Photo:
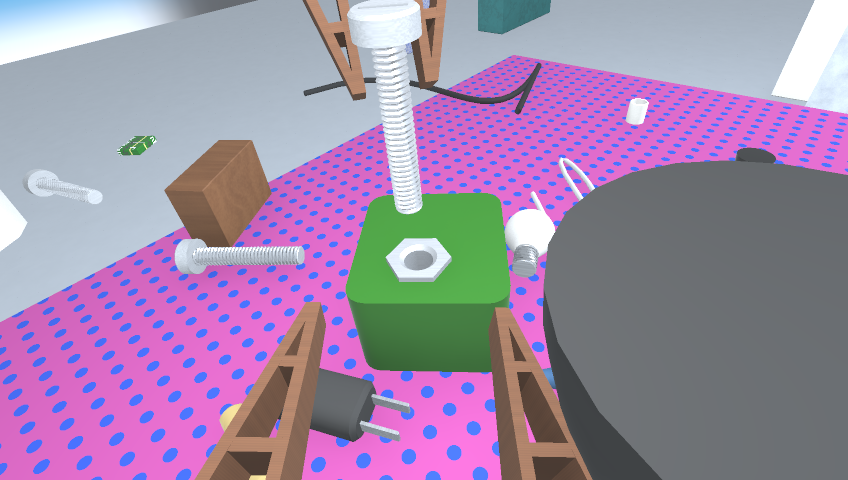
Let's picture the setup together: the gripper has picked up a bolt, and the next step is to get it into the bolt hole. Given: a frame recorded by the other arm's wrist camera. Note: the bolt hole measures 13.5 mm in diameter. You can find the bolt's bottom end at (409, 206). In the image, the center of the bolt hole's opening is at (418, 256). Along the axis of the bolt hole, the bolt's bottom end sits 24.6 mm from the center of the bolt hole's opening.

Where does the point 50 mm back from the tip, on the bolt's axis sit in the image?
(394, 93)
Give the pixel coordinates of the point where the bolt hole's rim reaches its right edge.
(432, 255)
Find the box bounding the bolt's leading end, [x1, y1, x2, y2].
[395, 198, 422, 214]
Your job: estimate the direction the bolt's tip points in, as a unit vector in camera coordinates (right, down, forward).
[0.08, 0.74, 0.67]
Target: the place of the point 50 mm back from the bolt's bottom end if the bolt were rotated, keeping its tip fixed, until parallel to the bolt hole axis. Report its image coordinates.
(395, 92)
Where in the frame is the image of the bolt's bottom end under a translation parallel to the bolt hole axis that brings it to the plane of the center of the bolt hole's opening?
(414, 249)
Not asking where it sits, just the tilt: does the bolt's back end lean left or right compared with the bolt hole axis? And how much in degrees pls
0 degrees
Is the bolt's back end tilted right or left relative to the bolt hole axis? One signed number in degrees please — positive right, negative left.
0
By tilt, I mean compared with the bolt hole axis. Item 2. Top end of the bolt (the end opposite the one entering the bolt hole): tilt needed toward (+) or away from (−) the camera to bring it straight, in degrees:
-2°
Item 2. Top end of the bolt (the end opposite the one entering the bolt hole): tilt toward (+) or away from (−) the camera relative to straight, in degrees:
2°
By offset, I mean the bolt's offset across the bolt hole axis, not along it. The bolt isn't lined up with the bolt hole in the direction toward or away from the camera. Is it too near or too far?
Too far
